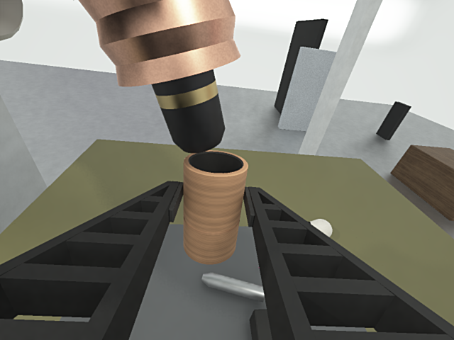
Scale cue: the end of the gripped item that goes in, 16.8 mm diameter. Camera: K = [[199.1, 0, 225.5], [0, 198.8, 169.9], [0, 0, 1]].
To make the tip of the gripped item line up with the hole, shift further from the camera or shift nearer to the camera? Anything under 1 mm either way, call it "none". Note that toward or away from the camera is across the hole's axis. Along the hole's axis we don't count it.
Further

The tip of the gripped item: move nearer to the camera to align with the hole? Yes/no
No

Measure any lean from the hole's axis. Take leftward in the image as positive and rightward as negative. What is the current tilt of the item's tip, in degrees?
-16.2°

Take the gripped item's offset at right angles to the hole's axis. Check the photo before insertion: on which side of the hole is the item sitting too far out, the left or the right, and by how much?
The left, 5.4 mm

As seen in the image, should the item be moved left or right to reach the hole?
Right

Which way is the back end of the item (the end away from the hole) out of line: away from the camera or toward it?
Toward it

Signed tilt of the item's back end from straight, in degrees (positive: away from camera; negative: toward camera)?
-9.8°
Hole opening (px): (216, 161)
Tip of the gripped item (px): (201, 142)
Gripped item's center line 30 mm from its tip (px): (169, 30)
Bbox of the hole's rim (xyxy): [189, 151, 242, 172]
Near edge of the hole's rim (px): (216, 172)
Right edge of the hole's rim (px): (242, 162)
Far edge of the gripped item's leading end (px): (201, 133)
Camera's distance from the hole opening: 7.3 cm
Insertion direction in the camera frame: [-0.09, 0.90, 0.42]
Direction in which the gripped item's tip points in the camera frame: [0.18, 0.80, 0.57]
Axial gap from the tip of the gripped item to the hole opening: 8.3 mm
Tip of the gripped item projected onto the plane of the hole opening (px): (200, 165)
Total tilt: 18.9°
